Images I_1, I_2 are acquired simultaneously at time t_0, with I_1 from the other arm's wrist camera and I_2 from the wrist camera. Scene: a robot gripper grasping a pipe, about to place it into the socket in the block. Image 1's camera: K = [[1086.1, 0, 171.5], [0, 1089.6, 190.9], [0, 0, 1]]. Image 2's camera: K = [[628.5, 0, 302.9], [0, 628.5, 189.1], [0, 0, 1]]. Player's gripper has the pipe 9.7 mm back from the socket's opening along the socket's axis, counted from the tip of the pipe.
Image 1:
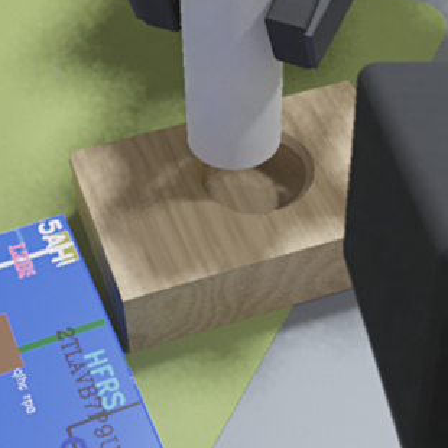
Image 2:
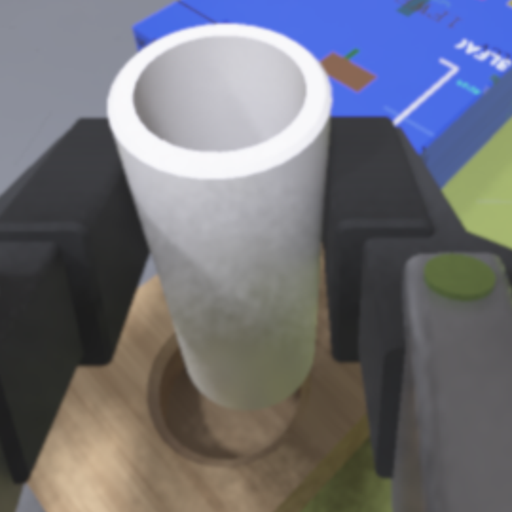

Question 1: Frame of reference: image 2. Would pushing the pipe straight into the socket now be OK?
No. Move the pipe 4.1 mm to the left. Then guide it straight in.
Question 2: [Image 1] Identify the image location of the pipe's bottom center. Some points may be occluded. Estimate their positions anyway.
[234, 136]
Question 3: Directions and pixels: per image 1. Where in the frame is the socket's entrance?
[253, 168]
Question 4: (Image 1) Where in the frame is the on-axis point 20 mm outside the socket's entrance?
[254, 100]
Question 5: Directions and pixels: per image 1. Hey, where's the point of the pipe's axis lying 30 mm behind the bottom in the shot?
[232, 23]
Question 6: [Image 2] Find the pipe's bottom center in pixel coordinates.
[250, 346]
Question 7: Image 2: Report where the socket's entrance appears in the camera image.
[229, 381]
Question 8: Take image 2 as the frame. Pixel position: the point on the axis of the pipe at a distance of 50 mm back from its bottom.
[222, 108]
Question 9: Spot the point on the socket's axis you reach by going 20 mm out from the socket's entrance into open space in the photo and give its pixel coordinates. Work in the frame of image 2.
[217, 324]
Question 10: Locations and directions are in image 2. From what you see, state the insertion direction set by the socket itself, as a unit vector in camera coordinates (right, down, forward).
[-0.01, 0.63, 0.77]
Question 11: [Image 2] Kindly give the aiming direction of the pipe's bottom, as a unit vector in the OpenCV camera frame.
[-0.02, 0.63, 0.78]
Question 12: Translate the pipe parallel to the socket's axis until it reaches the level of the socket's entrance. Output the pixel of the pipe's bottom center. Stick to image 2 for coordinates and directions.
[253, 372]
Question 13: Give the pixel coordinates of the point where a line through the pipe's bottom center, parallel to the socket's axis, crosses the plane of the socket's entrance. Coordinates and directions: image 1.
[234, 168]
